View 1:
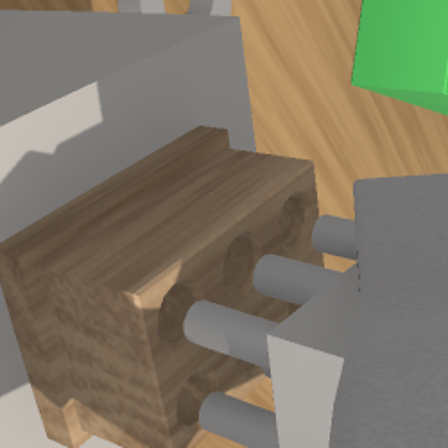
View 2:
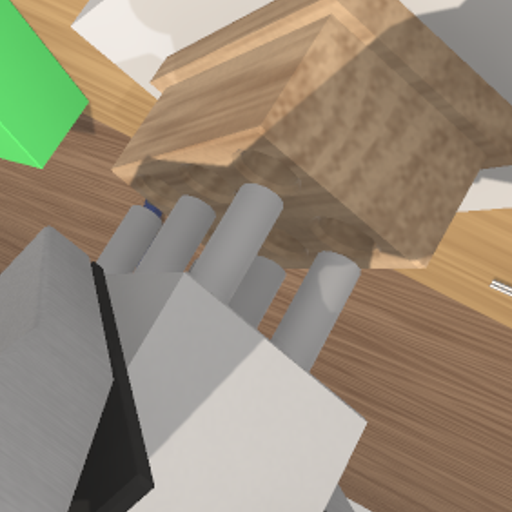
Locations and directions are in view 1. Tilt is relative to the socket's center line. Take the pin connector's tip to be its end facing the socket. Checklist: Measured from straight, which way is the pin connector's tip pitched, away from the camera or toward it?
The tip is pitched 2° away from the camera.
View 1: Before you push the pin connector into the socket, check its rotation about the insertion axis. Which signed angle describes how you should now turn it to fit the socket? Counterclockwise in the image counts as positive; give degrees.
+2°
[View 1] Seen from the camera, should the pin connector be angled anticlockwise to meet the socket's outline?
Yes
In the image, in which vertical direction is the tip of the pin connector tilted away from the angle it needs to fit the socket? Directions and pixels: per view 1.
Up
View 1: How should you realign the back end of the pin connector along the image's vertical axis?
Tilt it up
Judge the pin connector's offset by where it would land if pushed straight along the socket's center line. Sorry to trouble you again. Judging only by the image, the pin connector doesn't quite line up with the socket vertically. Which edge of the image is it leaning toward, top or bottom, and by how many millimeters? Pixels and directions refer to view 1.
Bottom, 1 mm
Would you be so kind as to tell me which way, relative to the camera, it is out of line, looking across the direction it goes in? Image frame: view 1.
Toward the camera
